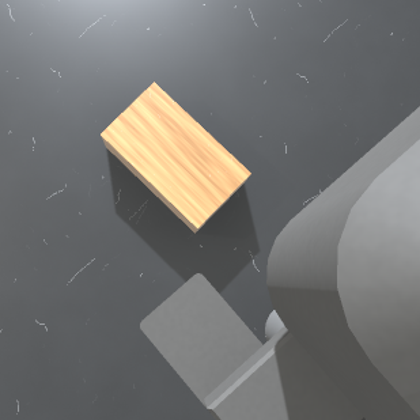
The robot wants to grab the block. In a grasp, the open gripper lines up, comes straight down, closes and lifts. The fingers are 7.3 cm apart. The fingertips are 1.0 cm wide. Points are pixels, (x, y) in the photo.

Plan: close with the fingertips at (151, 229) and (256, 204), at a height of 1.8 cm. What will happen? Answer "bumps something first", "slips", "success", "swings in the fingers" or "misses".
slips
